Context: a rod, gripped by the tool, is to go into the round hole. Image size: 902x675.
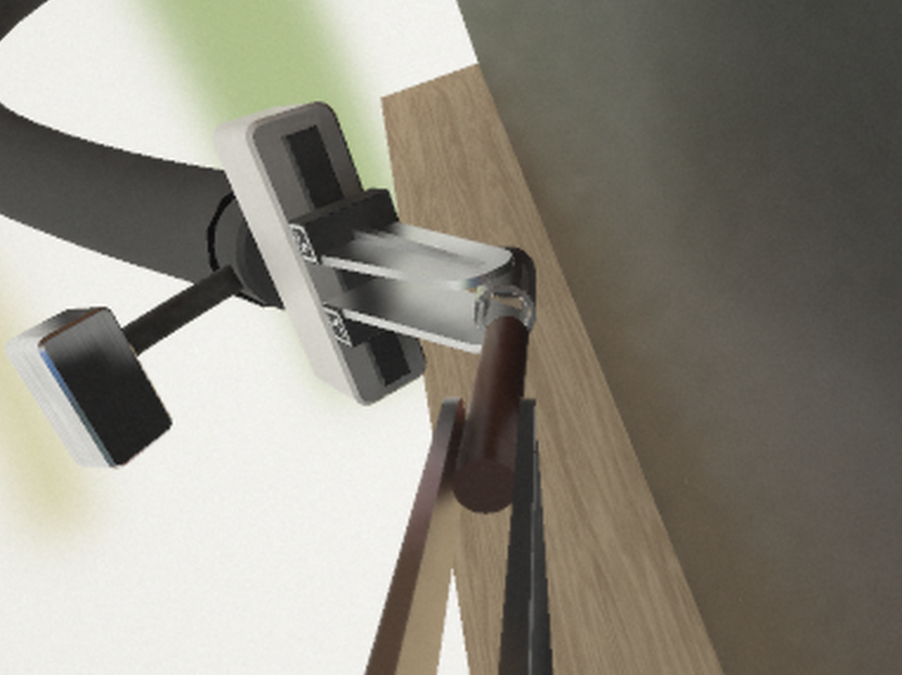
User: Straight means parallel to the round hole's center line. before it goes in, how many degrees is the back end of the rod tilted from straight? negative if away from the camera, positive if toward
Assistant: +2°

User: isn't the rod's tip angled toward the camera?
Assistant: no

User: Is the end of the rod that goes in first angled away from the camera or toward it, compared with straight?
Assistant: away

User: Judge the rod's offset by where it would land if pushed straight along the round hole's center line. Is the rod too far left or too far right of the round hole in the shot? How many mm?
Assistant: Right, 1 mm

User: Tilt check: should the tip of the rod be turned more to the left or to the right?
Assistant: left
